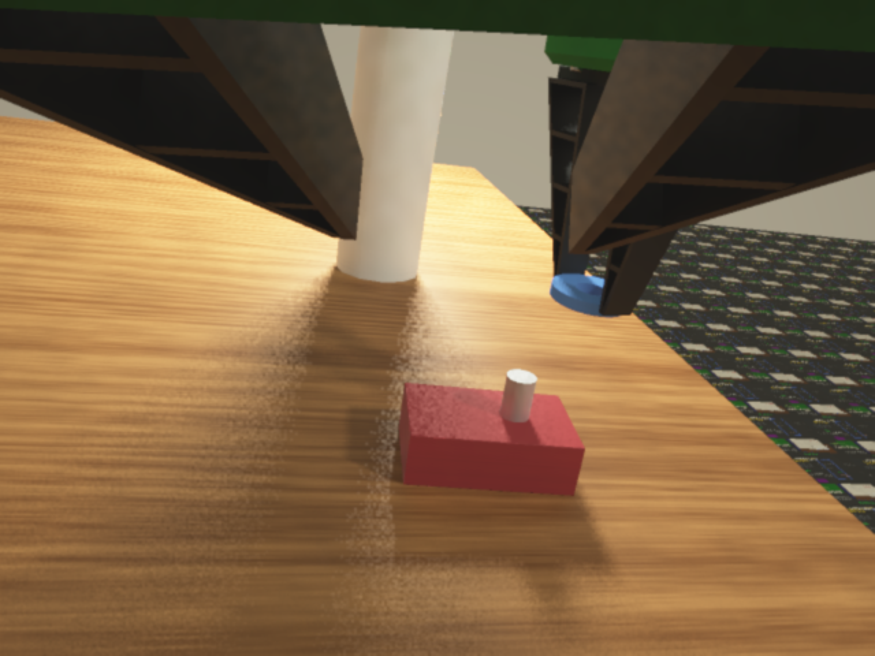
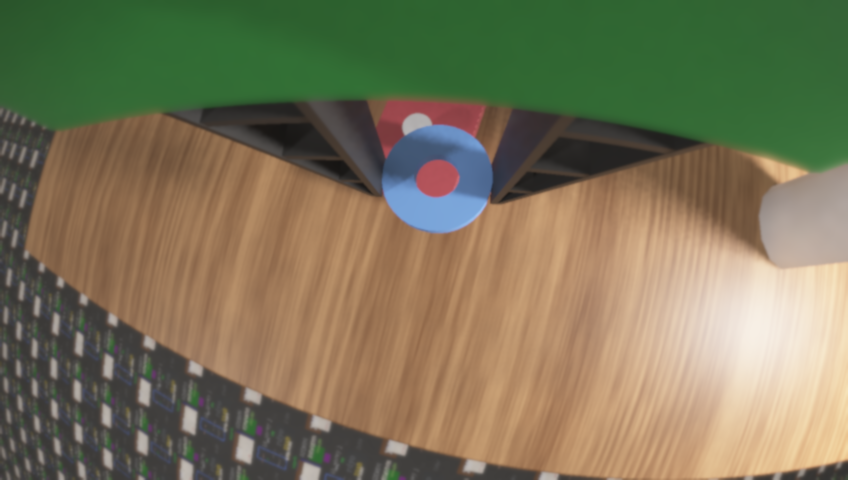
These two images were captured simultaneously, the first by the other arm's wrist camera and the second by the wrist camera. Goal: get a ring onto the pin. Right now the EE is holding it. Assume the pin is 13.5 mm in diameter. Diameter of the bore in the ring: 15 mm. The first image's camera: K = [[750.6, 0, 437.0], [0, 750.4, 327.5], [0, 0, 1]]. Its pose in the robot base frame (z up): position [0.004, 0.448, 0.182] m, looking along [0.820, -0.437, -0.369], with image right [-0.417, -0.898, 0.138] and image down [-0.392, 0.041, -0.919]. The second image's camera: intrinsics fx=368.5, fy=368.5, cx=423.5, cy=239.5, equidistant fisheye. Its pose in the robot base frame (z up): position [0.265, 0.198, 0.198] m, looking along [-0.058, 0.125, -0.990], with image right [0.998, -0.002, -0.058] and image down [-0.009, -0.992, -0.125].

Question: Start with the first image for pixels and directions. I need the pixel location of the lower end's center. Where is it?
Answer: (588, 300)
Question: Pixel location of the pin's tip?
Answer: (521, 376)
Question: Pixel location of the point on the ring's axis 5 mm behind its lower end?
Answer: (591, 290)
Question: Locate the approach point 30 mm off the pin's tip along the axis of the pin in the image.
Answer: (534, 313)
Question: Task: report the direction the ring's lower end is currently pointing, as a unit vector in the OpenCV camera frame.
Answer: [-0.16, 0.90, 0.41]
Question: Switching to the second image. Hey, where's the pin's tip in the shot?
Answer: (417, 126)
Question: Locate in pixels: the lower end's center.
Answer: (437, 180)
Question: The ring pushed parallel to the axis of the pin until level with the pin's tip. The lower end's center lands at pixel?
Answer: (439, 201)
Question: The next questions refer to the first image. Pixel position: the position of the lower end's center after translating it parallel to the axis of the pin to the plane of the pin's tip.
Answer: (574, 362)
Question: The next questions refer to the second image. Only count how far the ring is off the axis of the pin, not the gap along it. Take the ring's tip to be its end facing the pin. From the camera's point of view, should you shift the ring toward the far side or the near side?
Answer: The far side
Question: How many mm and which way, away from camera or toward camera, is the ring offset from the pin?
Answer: 36.2 mm toward the camera.
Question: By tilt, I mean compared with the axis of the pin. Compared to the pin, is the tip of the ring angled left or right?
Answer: Right.
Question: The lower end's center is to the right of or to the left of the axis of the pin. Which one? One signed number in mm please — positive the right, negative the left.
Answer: 4.9
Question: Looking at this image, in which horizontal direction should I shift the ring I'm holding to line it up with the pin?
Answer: To the left.
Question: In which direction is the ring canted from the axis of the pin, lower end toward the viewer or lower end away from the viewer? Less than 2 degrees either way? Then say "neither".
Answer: neither
